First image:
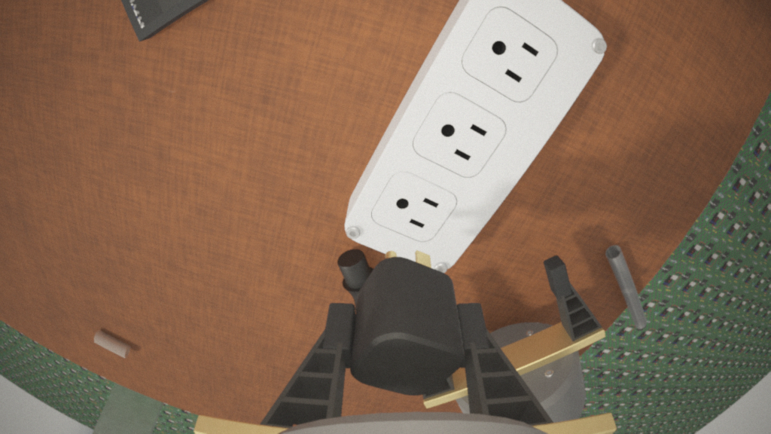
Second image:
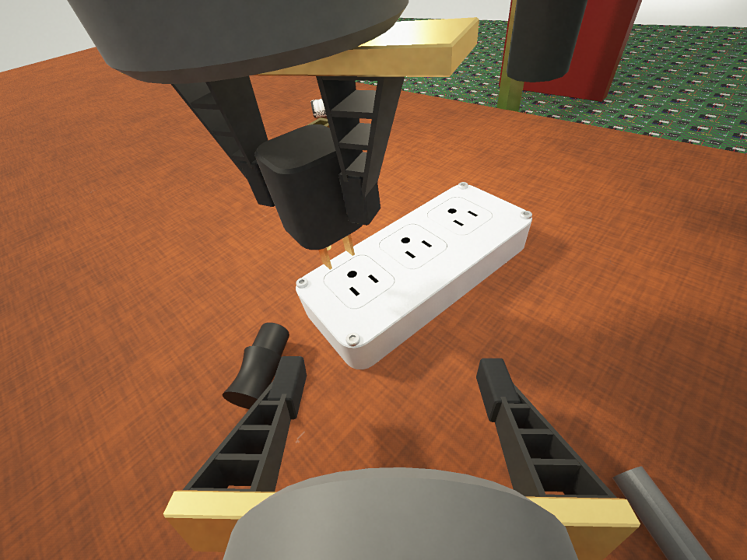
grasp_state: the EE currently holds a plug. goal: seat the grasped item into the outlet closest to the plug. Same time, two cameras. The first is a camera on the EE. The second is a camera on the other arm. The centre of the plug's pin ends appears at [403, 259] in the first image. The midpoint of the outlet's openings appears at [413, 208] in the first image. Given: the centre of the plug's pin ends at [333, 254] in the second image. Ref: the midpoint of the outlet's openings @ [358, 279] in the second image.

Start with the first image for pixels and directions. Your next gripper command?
Move the plug 5.4 mm right and 8.1 mm to the near side. Then push it straight in.
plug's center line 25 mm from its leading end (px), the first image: [405, 304]
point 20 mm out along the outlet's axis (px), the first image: [416, 235]
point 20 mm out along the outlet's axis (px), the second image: [352, 252]
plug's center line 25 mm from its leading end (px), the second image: [320, 210]
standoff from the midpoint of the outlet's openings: 25.1 mm
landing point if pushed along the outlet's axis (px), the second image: [343, 288]
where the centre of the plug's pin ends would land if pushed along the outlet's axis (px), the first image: [402, 224]
